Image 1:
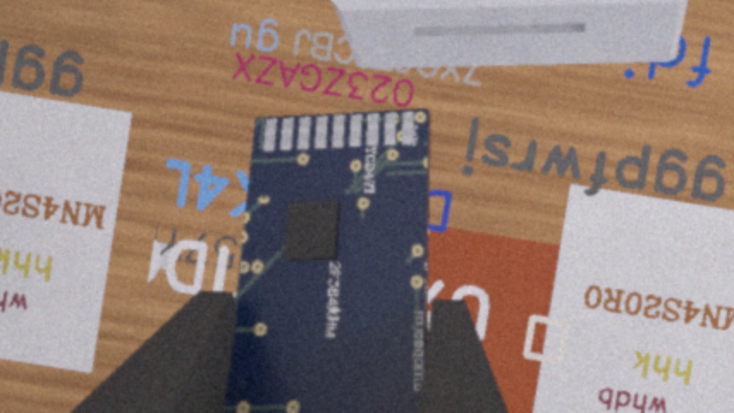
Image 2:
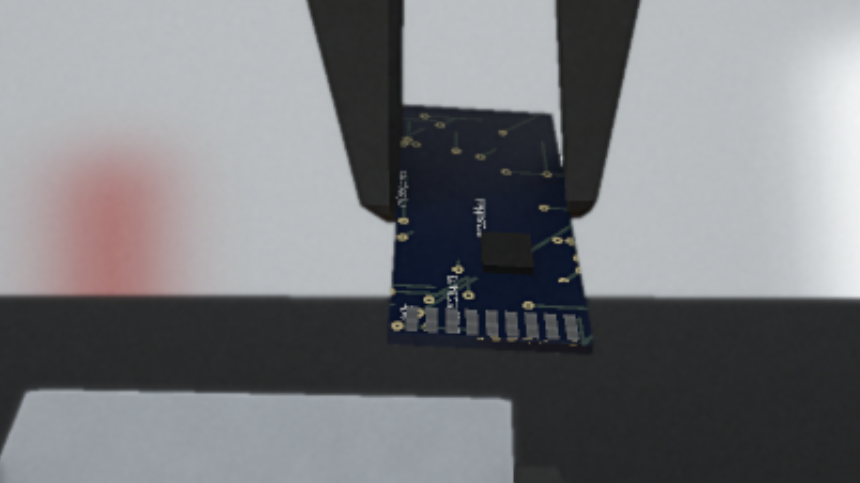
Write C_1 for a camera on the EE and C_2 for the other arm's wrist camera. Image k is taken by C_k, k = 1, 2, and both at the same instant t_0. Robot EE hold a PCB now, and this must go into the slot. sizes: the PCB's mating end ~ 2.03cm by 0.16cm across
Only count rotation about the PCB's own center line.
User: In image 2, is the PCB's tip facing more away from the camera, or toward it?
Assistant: Toward
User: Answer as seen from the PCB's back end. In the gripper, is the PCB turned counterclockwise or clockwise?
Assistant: Counterclockwise
